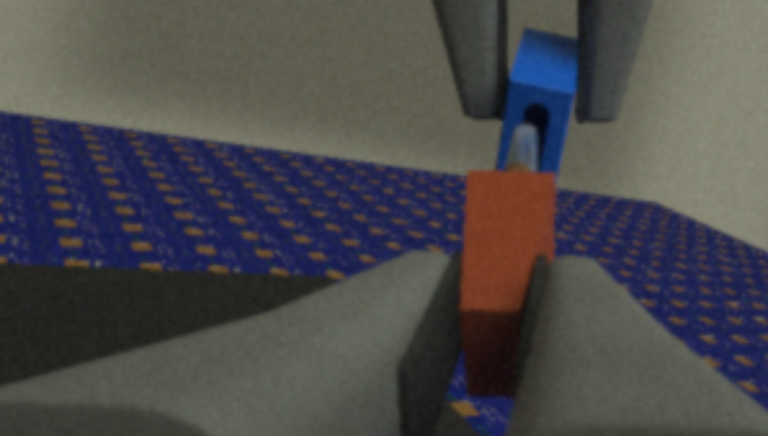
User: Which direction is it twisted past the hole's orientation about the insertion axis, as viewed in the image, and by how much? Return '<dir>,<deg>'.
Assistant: counterclockwise,10
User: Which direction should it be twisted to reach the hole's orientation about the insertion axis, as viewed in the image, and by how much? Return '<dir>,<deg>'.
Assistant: clockwise,10
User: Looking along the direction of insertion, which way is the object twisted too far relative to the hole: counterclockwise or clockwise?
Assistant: counterclockwise
